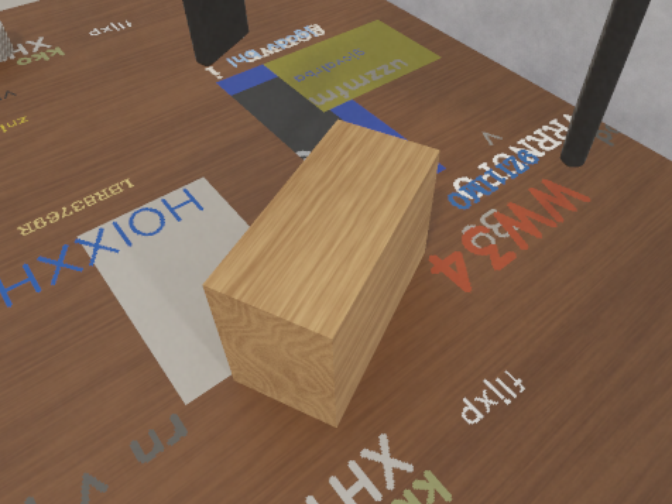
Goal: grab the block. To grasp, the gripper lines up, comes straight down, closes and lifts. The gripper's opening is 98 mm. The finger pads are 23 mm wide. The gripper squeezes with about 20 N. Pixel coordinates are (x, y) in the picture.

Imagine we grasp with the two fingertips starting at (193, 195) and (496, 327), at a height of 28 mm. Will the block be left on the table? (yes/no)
no
